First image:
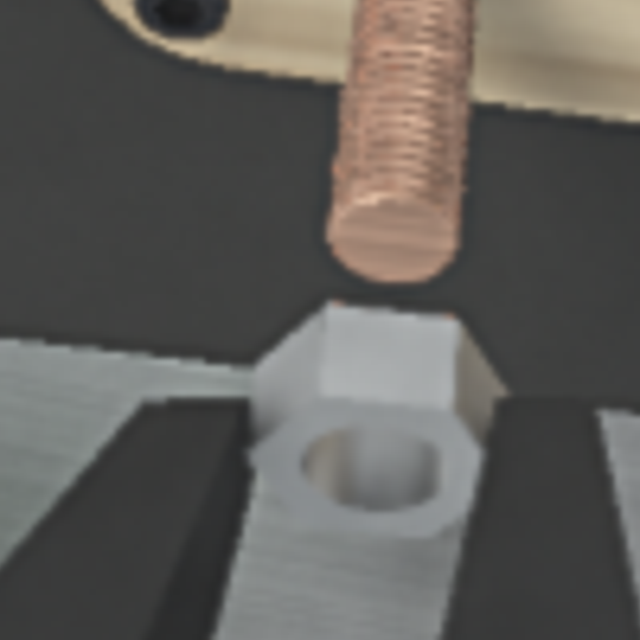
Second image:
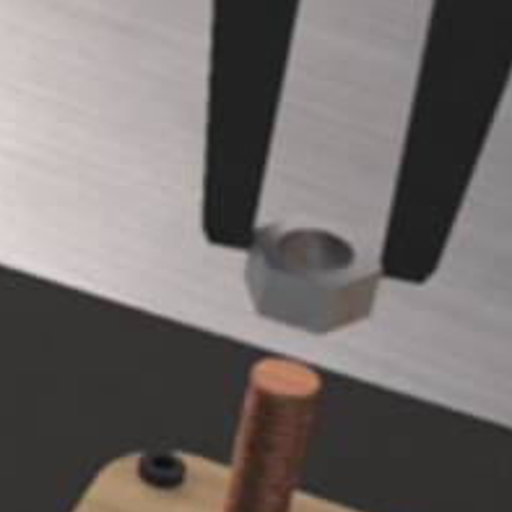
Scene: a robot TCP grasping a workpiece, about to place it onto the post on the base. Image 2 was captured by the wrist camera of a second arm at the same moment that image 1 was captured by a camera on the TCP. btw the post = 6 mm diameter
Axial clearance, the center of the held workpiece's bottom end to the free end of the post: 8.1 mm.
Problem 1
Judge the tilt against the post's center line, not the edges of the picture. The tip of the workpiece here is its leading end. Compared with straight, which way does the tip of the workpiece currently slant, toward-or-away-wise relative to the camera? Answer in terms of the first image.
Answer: Toward the camera
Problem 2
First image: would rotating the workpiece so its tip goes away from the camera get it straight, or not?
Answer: yes
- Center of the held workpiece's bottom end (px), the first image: (383, 375)
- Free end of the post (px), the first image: (393, 241)
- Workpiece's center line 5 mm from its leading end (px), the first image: (375, 467)
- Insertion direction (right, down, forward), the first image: [-0.01, -0.78, 0.62]
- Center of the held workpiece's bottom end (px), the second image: (305, 298)
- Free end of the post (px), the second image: (286, 376)
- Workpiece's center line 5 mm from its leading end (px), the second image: (316, 250)
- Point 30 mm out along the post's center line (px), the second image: (356, 66)
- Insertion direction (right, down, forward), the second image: [-0.05, 0.85, 0.52]
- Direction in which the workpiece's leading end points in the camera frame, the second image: [-0.03, 0.82, 0.57]
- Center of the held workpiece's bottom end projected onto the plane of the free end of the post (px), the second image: (287, 376)
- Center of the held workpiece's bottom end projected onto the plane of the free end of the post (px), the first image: (395, 240)
